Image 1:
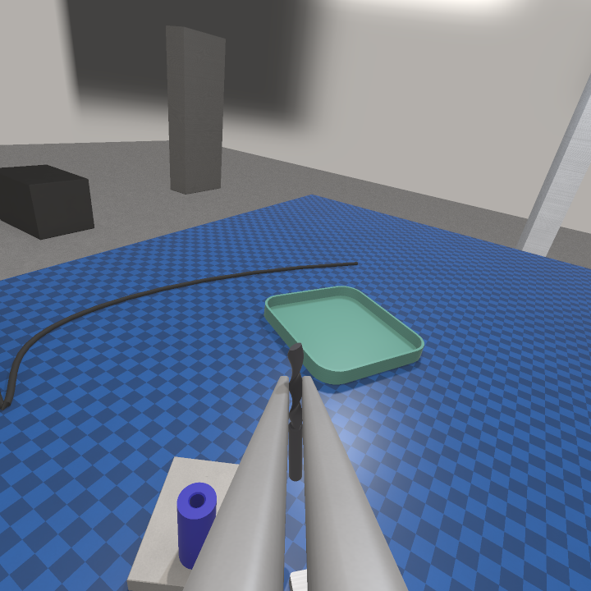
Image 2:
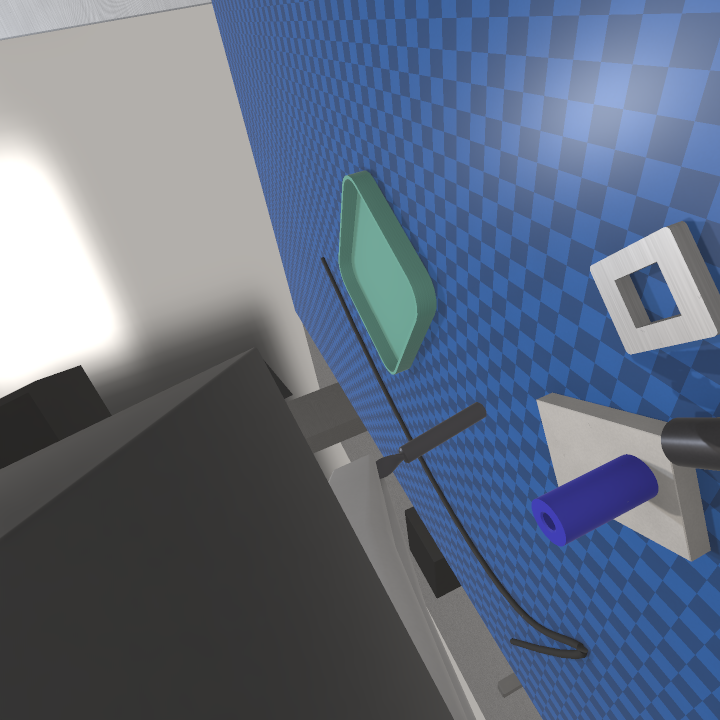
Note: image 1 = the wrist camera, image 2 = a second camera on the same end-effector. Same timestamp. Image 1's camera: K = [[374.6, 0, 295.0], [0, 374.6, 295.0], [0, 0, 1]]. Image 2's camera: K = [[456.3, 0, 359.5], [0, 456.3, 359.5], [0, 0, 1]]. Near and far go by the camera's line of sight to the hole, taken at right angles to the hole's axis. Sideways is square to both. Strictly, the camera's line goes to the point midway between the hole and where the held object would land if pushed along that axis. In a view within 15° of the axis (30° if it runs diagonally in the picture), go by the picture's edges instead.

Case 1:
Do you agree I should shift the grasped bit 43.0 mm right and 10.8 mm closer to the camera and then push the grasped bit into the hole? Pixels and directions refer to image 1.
Not yet. That move goes the wrong way. Swing the grasped bit's rear end 7° right, pivoting on its leading end. Move the grasped bit 43.0 mm left and 10.8 mm closer to the camera. Then push it straight in.
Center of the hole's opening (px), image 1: (197, 500)
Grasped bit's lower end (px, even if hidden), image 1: (295, 476)
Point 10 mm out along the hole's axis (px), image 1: (197, 485)
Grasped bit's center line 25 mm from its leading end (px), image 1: (295, 438)
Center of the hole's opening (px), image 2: (547, 522)
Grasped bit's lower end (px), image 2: (482, 408)
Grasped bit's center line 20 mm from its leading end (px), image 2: (435, 436)
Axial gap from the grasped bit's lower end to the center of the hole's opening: 5.8 mm
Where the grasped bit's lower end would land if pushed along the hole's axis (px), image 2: (496, 402)
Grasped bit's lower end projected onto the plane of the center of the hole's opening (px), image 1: (293, 484)
